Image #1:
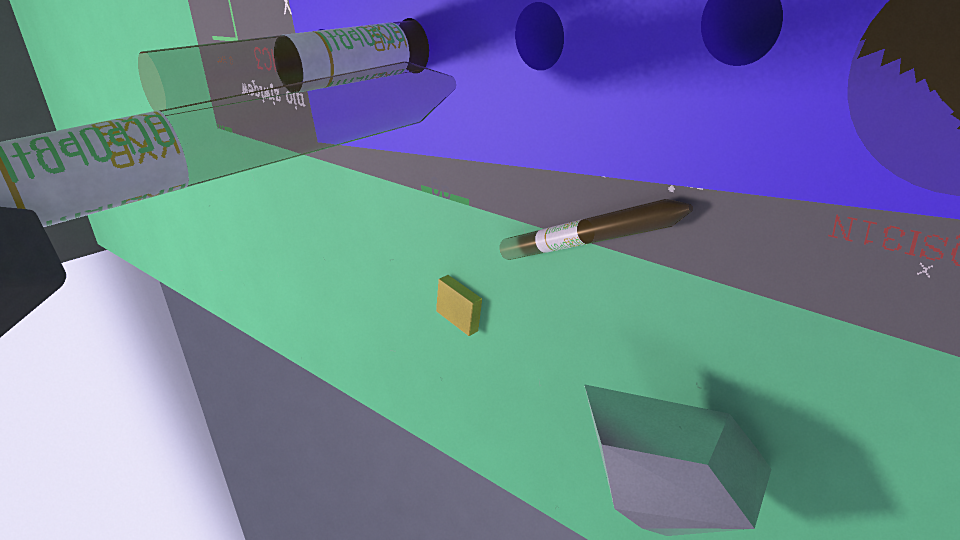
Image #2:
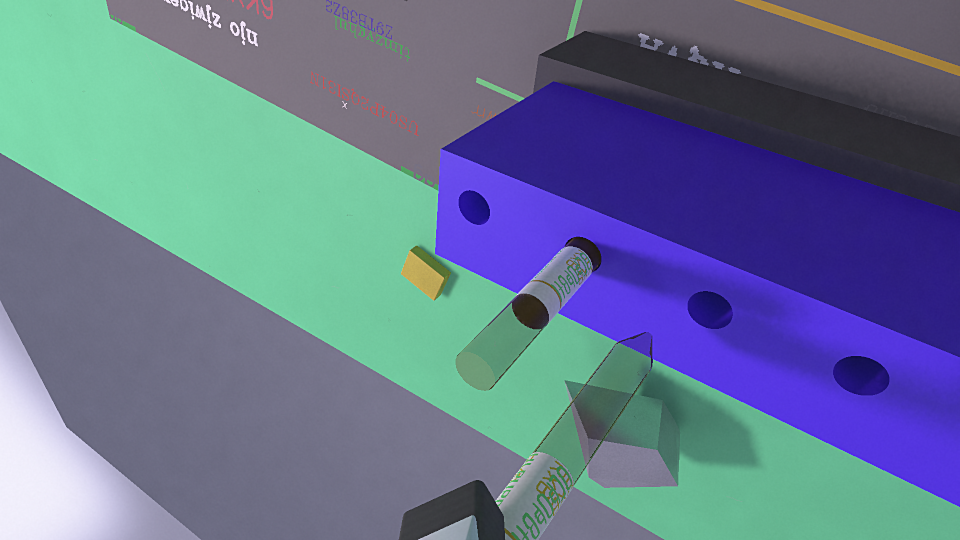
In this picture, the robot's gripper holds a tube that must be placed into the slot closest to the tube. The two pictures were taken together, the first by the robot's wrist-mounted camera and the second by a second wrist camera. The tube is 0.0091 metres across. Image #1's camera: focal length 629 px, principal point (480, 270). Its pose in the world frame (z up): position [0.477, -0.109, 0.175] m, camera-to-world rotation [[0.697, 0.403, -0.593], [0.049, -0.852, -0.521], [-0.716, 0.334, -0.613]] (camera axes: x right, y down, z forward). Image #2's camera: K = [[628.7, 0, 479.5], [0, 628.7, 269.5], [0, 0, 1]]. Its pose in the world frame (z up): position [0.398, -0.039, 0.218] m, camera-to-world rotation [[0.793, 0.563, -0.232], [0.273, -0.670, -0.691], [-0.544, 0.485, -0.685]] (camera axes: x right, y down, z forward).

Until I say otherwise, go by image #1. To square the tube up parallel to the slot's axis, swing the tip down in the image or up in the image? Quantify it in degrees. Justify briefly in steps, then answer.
Tip at (451, 83)
50 mm back along its center line: (109, 164)
If it were straight, that would be at (108, 153)
The difference has a component of 12.2 px down in the image
At about 9.57 px/mm, that's 12.2 / 9.57 = 1.3 mm
Its back end leans asin(1.3 / 50) = 1° that way, so its tip points up in the image
Answer: down, 1°
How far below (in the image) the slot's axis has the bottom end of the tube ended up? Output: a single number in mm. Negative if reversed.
4.4
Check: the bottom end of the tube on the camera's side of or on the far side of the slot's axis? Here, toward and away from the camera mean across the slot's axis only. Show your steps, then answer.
Image #1: tip at (451, 83), slot at (538, 36)
Image #2: tip at (647, 336), slot at (709, 310)
Let g be the gap along the axis, d the offset away from image #1's camera, and s the offset downward in image #1
s ≈ 4.4 mm
In image #1 it looks 14.3 mm out along the axis: 0.66 g + 0.75 d - 0.02 s = 14.3
In image #2 it looks -8.8 mm across the axis (right is positive): -0.98 d + 0.17 s = -8.8
Solving: g = 10.7 mm, d = 9.7 mm
Answer: far side
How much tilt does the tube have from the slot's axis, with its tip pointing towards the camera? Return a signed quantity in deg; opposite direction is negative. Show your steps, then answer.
If it were straight, the tube would be seen about 49° from end-on
It's seen about 51° from end-on
Its back end leans 51 - 49 = 2° away from the camera, so its tip points towards the camera
Answer: 2
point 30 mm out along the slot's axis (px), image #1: (381, 62)
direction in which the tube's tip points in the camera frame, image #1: [0.73, -0.35, 0.58]
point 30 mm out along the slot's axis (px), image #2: (663, 393)
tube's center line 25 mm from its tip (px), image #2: (597, 407)
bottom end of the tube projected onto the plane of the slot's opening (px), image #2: (664, 310)
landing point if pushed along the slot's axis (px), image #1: (499, 73)
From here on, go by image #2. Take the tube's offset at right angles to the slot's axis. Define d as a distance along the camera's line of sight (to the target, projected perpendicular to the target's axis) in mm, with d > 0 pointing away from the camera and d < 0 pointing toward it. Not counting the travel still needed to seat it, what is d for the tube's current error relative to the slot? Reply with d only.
6.4
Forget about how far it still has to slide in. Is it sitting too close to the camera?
No
